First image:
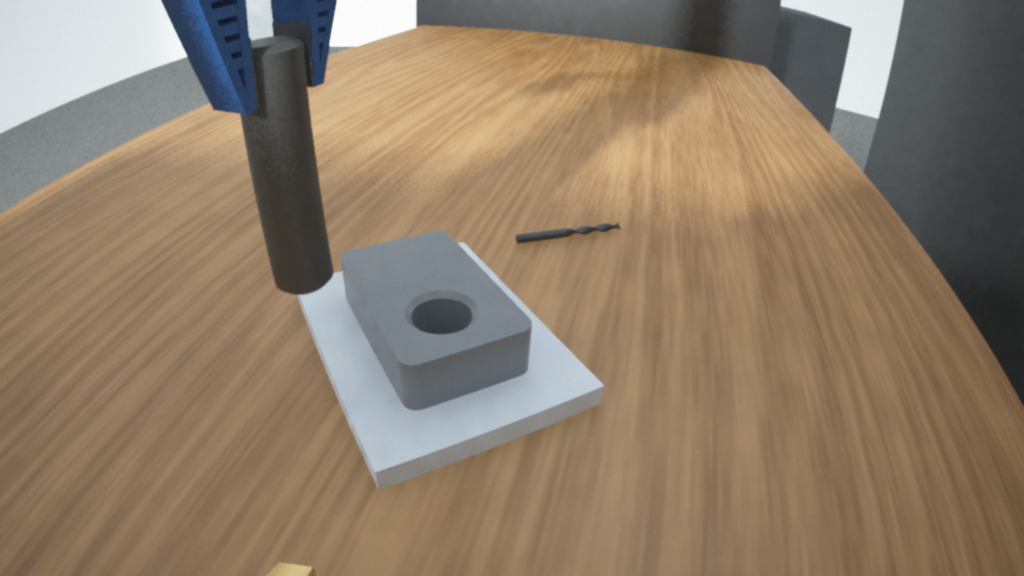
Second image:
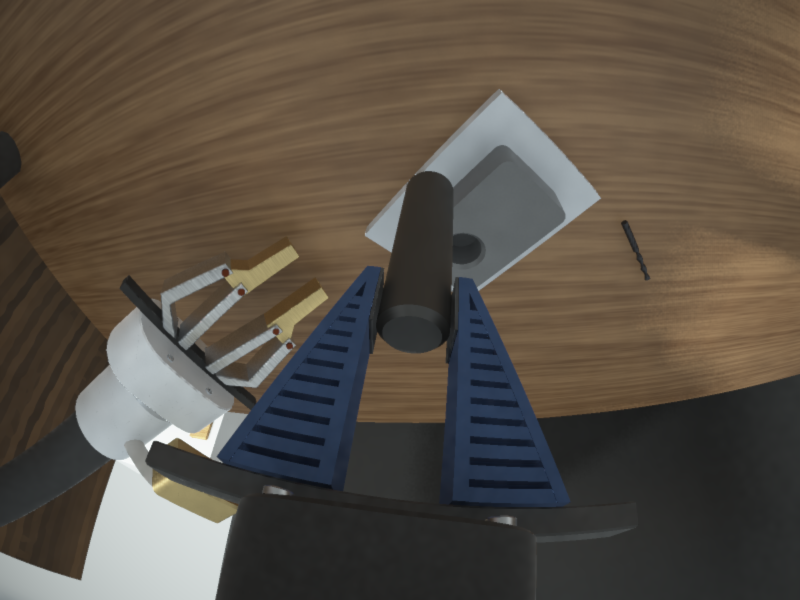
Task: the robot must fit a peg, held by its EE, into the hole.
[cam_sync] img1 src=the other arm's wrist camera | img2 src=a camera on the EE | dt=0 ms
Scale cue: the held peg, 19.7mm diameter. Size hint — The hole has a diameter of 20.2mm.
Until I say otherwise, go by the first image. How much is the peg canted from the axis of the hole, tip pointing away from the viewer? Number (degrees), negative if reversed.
1.6
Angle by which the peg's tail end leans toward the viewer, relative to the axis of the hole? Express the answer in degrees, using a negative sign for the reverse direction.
1.6
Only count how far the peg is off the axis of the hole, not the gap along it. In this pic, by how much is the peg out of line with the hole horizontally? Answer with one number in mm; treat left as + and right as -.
+43.1 mm
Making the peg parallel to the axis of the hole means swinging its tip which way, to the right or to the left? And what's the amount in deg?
1.5 degrees left
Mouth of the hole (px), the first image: (441, 311)
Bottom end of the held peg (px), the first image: (305, 280)
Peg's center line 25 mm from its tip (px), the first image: (291, 212)
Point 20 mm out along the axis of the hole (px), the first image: (440, 257)
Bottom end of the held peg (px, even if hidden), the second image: (430, 189)
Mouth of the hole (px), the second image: (462, 251)
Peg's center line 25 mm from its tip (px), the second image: (425, 223)
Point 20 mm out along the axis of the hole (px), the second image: (463, 278)
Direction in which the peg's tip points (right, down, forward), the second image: [0.10, -0.72, 0.69]
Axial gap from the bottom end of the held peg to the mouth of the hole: 10.4 mm
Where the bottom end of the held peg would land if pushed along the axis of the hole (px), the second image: (430, 178)
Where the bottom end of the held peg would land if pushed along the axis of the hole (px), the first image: (309, 306)
